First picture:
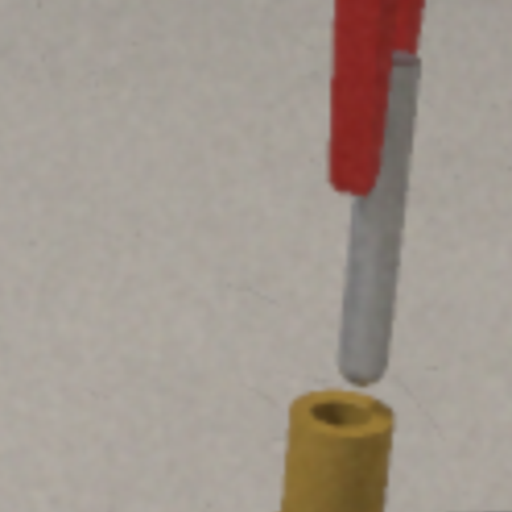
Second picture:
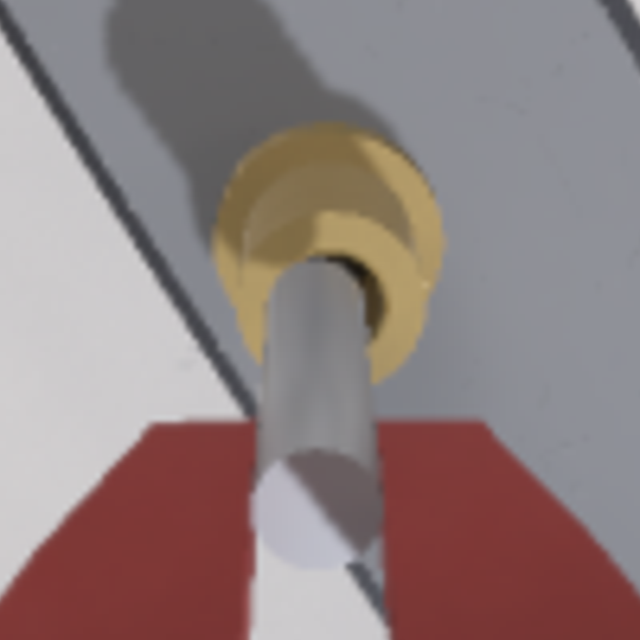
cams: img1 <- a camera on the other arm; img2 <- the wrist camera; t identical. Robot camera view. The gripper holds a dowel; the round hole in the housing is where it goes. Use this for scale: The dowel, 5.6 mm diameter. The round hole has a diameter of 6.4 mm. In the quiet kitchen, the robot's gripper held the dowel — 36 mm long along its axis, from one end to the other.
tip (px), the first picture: (360, 383)
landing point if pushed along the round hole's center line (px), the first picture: (357, 411)
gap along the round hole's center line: 3.4 mm
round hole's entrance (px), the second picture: (331, 304)
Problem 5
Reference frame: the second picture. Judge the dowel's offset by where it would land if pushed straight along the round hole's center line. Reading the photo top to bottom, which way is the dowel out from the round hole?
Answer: Toward the top
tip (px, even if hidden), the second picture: (315, 295)
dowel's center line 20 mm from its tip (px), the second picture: (316, 397)
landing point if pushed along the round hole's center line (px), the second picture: (315, 281)
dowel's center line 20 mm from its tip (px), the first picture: (378, 208)
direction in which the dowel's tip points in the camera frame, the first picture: [-0.05, 0.89, 0.45]
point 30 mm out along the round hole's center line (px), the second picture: (337, 469)
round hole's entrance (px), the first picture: (342, 412)
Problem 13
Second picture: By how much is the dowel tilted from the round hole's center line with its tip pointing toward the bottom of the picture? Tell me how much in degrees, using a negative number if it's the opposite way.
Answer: 0
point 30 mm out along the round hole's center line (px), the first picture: (369, 148)
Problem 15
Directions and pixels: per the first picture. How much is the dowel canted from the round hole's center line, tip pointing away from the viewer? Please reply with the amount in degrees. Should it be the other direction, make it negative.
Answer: 0
